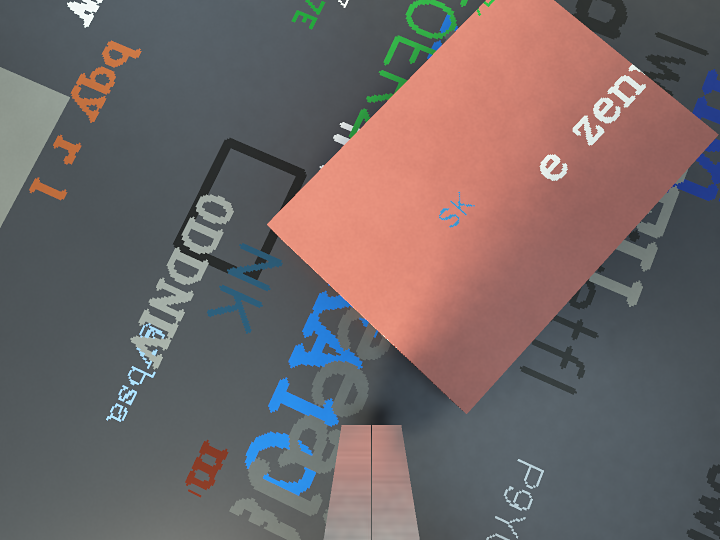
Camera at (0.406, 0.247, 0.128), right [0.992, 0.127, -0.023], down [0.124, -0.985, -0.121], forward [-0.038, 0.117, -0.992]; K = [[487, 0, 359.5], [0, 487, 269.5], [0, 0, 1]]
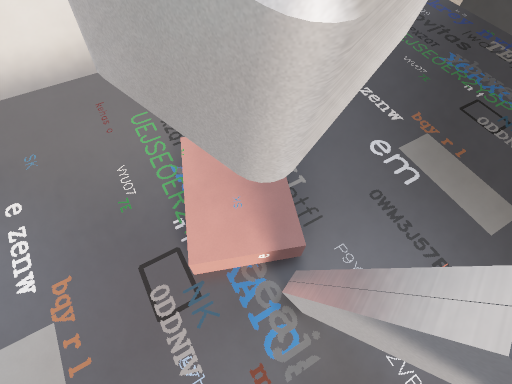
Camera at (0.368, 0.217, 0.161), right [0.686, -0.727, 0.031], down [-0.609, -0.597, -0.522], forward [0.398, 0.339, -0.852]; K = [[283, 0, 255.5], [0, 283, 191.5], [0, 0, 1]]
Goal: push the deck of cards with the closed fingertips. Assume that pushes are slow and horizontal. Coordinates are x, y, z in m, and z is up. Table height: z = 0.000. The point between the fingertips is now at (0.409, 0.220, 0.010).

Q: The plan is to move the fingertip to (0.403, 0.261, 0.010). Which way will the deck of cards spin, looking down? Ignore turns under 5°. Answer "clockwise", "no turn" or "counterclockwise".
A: clockwise

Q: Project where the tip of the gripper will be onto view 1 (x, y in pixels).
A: (366, 271)

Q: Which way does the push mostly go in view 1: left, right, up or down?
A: up

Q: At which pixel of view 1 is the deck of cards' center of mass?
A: (484, 190)

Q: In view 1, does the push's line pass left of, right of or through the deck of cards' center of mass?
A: Left of it

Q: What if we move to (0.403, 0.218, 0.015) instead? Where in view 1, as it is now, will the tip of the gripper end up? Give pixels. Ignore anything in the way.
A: (342, 457)
